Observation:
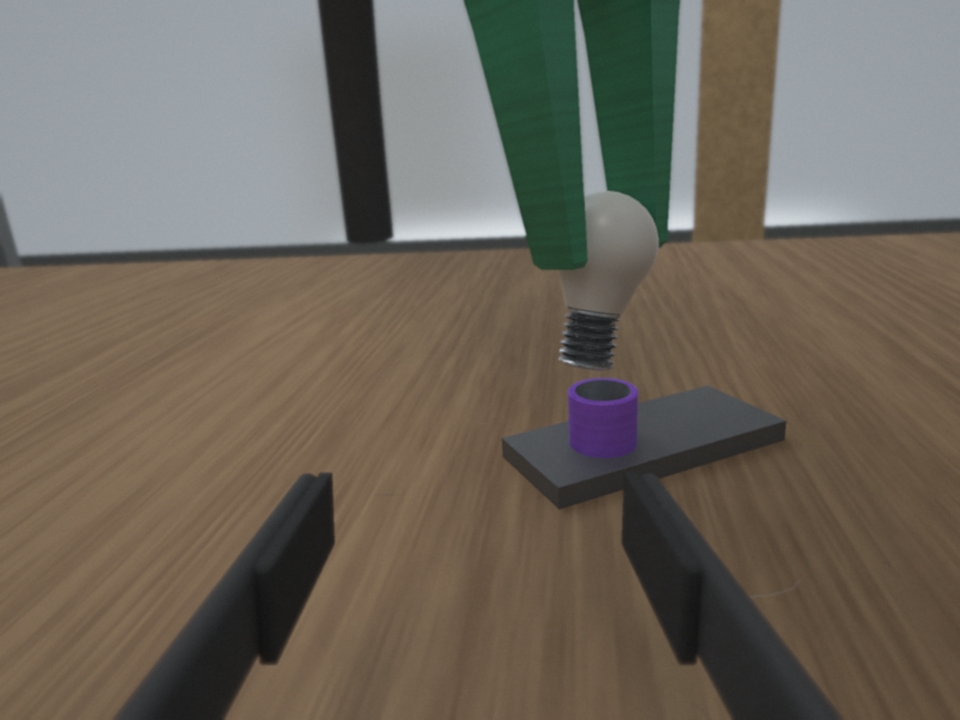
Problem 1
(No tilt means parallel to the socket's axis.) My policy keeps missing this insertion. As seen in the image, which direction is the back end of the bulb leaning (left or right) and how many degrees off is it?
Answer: Right, 9 degrees
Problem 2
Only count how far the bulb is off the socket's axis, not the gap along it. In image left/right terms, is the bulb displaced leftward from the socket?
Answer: Yes
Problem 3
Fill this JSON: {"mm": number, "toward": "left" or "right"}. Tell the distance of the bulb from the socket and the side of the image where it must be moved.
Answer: {"mm": 4.4, "toward": "right"}
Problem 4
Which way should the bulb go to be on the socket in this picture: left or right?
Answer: right
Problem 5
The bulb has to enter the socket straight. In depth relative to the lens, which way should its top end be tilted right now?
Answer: Toward the lens
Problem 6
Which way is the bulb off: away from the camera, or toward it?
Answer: toward
